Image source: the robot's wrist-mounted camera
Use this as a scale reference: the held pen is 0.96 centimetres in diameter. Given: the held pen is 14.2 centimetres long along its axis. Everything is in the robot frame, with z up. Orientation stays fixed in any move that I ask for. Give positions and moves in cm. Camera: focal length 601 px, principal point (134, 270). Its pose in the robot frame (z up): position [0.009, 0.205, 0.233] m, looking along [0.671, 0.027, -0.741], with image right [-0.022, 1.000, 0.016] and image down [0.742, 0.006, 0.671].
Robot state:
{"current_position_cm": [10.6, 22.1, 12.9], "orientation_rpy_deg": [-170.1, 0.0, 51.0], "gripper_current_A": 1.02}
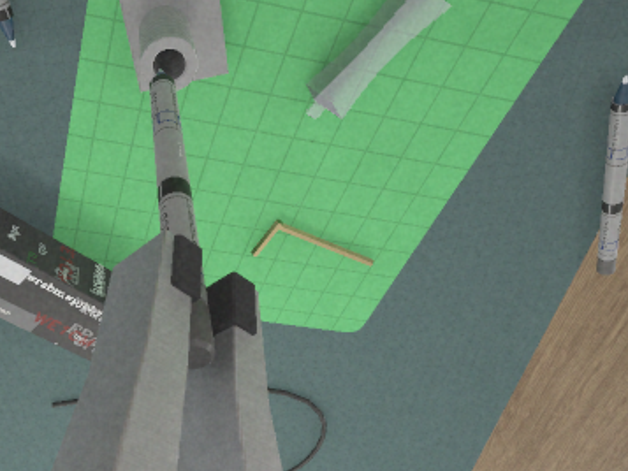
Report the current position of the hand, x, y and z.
[10.6, 22.1, 12.9]

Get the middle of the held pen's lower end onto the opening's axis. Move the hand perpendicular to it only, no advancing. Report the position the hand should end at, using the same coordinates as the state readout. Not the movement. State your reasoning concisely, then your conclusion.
Now at [10.6, 22.1, 12.9]
Move by [0.3, 0.4, 0.0]
x: 10.6 + 0.3 = 10.9
y: 22.1 + 0.4 = 22.5
z: 12.9 + 0.0 = 12.9
=> [10.9, 22.5, 12.9]

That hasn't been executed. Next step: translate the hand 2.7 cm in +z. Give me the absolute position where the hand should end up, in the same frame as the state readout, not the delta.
[10.6, 22.1, 15.6]
